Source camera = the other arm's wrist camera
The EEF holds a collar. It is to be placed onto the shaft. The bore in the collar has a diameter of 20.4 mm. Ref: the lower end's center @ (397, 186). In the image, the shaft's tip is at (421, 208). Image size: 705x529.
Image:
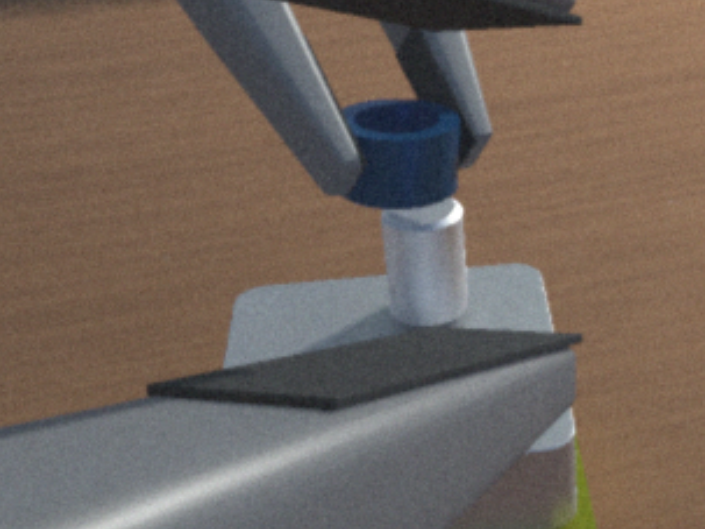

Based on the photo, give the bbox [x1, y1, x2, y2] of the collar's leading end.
[335, 163, 458, 210]
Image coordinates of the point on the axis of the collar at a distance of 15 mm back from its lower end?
(396, 127)
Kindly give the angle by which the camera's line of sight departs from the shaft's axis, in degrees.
63°
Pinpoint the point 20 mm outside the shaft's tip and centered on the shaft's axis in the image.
(414, 134)
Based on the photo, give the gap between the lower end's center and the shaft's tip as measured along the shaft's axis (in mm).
8 mm
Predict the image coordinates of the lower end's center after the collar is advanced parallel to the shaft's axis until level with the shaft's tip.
(400, 215)
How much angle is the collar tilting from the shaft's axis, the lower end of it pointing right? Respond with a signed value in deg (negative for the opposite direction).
-5
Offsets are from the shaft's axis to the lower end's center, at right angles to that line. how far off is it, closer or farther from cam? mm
closer, 3 mm
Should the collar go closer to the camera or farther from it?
Farther
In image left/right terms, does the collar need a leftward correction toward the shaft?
No
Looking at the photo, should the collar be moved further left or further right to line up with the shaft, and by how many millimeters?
Further right, 5 mm
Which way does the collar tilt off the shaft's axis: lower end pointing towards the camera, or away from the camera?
towards
